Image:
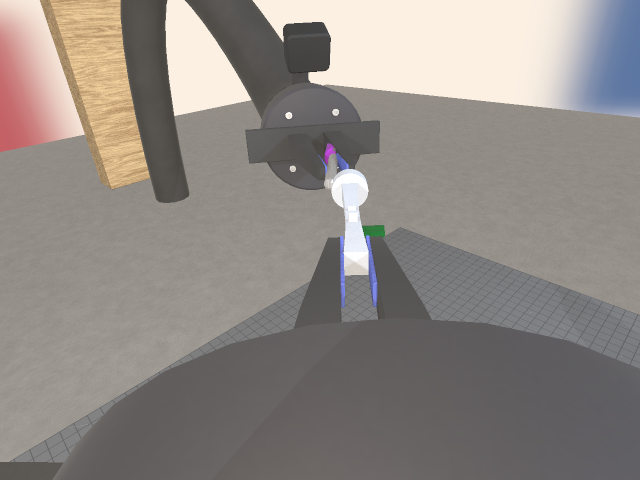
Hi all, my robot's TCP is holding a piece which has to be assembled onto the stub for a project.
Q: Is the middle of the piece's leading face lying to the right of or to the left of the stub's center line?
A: right
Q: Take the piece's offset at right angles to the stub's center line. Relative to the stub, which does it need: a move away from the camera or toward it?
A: away
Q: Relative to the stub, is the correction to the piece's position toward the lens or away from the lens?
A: Away from the lens
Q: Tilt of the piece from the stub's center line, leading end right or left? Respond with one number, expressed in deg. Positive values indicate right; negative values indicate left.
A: -1
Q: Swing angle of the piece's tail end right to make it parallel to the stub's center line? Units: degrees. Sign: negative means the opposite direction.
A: -1
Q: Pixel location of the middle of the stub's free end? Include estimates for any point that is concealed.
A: [329, 185]
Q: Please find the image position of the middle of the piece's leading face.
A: [349, 186]
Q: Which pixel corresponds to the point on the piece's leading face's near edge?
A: [350, 168]
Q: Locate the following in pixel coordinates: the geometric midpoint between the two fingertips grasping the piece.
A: [354, 245]
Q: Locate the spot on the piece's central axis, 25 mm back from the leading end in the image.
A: [350, 203]
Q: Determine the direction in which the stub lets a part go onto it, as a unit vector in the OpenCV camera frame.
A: [0.06, -0.42, 0.90]
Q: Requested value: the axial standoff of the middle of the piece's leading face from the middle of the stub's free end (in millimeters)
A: 8.0
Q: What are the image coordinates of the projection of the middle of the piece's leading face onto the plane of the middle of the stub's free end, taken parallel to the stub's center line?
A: [349, 181]
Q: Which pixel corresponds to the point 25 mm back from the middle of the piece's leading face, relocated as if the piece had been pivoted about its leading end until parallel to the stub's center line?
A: [349, 204]
